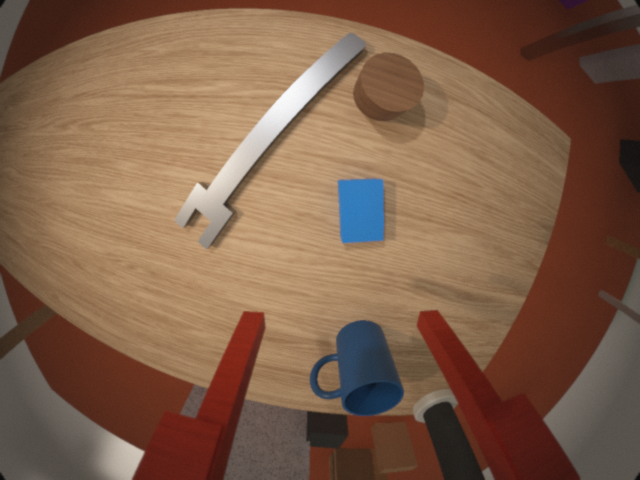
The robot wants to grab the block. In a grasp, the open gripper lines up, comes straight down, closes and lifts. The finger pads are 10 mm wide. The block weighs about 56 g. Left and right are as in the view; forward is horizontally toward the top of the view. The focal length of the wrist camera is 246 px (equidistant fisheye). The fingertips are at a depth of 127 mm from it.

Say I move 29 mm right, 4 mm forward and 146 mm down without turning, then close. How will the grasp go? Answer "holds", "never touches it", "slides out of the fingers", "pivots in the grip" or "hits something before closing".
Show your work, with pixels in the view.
Open fingertips: (318, 236) and (394, 238)
Their height above the table: 9 mm
Way in: clear.
The fingers overlap it by 14 mm from their tips.
Width at the pads: 43 mm
Once gripped, the pads press on it head-on.
Weight: about 56 g
Center of mass: (360, 209), 31 mm horizontally from the middle of where it's gripped
The pads can hold that.
Answer: holds

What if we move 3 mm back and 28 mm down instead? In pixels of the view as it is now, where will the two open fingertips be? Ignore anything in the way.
(273, 297) and (402, 297)

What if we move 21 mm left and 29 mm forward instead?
(220, 269) and (388, 272)

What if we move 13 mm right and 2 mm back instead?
(288, 323) and (436, 319)

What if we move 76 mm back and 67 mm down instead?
(287, 344) and (378, 343)
